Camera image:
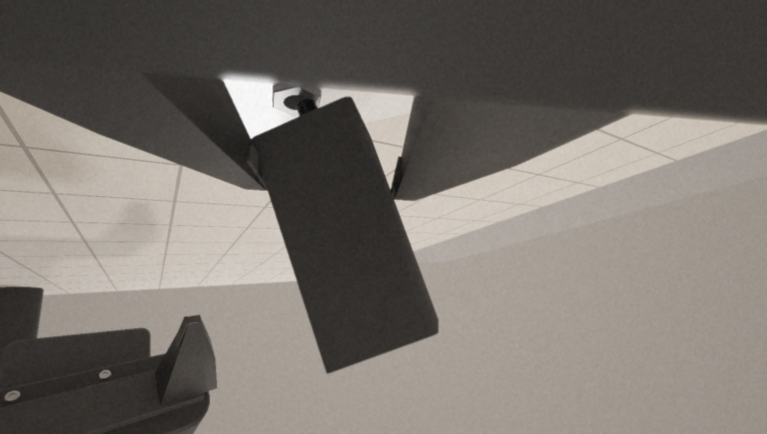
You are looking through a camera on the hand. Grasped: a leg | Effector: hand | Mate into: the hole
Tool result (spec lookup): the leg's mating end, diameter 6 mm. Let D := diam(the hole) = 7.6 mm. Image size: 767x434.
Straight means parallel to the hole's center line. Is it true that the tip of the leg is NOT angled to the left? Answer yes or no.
no

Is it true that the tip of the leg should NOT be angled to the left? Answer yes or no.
yes

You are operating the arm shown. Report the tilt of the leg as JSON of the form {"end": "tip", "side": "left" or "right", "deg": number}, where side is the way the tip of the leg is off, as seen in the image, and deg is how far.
{"end": "tip", "side": "left", "deg": 13.2}

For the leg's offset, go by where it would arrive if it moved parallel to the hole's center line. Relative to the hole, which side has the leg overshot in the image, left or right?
Right

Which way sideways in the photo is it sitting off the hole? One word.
right

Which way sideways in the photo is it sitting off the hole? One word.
right
